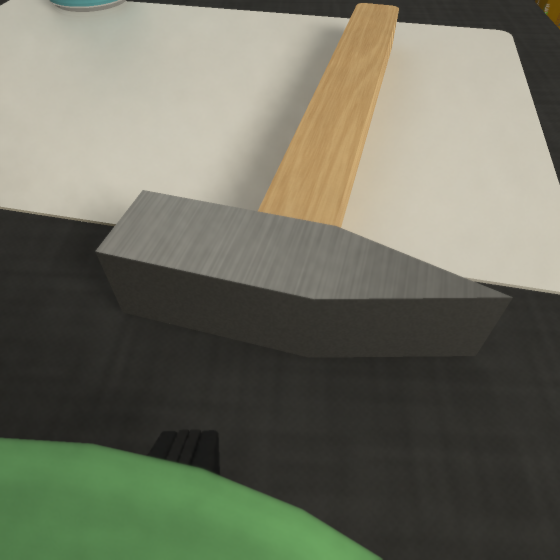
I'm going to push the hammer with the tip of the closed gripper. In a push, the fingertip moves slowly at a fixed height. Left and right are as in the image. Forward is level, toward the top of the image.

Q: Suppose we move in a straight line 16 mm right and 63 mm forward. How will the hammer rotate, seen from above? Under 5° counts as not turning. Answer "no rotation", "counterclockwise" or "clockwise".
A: no rotation

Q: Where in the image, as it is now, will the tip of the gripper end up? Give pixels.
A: [267, 259]

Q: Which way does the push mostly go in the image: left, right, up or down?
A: up

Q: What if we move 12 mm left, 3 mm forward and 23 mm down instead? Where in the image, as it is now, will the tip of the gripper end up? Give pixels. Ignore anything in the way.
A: [163, 480]
